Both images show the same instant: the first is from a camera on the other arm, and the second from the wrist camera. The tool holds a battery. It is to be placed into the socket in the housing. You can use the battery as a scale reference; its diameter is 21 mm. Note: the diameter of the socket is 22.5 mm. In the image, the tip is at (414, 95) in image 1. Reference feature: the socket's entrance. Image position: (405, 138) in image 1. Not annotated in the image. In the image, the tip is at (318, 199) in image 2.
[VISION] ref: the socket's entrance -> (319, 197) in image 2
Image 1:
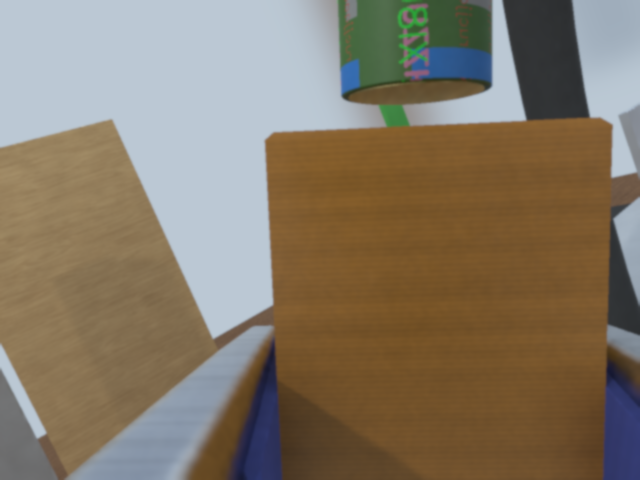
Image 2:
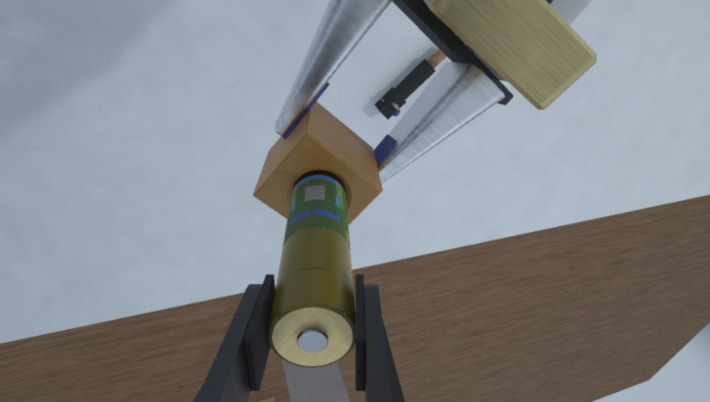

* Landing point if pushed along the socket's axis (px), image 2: (319, 192)
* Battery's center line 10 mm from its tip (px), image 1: (413, 21)
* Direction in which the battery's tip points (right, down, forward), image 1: [0.04, 0.99, 0.12]
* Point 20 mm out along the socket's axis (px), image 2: (317, 223)
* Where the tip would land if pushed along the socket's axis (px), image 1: (415, 136)
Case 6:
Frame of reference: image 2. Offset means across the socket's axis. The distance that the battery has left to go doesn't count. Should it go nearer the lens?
No
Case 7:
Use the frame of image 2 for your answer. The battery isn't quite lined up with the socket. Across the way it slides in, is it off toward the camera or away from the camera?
toward
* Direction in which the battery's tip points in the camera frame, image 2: [-0.06, -0.47, 0.88]
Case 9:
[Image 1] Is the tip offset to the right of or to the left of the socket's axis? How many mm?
Right, 1.5 mm
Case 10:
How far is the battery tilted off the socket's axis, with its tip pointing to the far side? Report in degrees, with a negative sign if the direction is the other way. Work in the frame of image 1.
0
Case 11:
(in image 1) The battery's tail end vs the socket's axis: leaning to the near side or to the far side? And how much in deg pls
0°
